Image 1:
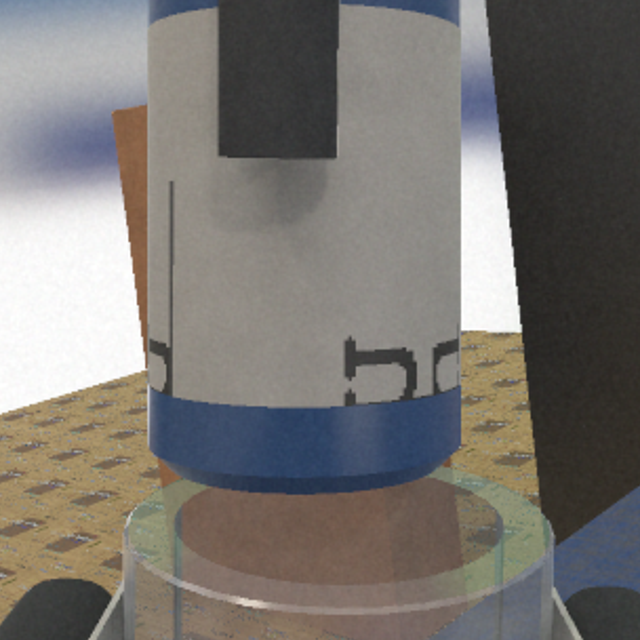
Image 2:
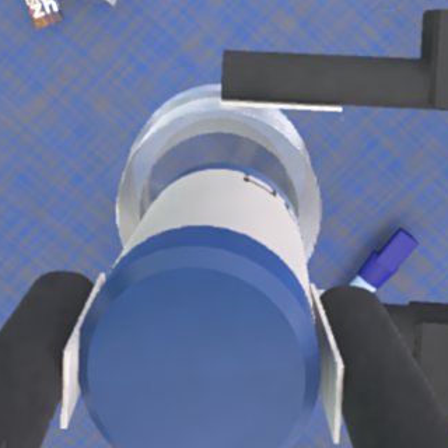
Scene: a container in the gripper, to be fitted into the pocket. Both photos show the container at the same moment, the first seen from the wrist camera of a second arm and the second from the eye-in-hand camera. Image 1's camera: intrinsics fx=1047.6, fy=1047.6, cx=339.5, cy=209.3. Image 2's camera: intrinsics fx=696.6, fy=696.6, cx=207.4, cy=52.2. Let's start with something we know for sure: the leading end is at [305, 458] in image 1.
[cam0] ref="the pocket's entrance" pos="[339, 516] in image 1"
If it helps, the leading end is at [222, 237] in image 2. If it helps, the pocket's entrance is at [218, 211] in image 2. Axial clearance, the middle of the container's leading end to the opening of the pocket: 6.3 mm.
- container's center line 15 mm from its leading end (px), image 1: [305, 311]
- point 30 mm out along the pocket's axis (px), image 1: [343, 226]
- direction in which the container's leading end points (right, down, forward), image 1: [0.00, 1.00, -0.01]
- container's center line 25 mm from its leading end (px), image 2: [212, 285]
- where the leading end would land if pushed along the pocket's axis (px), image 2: [222, 228]
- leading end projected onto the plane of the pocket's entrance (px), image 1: [304, 519]

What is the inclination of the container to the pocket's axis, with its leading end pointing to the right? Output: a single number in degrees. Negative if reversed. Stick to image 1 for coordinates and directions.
0.7

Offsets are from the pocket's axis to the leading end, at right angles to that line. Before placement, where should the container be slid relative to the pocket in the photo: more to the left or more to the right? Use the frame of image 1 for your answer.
It should be slid more to the right.

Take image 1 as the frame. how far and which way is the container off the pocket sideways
3.6 mm left

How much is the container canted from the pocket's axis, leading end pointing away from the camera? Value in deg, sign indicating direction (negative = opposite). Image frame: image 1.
-3.9

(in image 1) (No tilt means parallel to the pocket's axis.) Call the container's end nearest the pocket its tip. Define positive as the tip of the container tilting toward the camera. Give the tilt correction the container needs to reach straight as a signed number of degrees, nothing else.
-3.9

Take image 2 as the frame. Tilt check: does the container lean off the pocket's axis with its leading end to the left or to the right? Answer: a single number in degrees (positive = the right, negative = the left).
4.0
